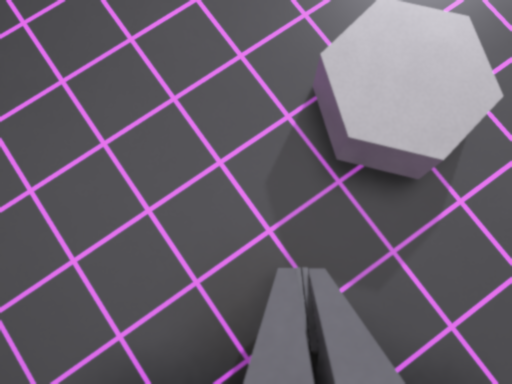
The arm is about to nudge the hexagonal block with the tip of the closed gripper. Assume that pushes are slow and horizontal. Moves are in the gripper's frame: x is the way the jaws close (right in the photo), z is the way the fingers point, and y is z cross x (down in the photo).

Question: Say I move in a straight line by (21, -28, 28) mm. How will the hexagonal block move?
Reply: It slides along with almost no turn.

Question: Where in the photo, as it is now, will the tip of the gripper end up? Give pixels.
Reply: (375, 134)

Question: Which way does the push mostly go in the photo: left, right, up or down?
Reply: up

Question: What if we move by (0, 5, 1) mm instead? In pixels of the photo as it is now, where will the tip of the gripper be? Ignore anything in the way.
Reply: (298, 295)

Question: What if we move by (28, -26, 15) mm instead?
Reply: (415, 164)

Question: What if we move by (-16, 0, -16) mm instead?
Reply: (232, 334)
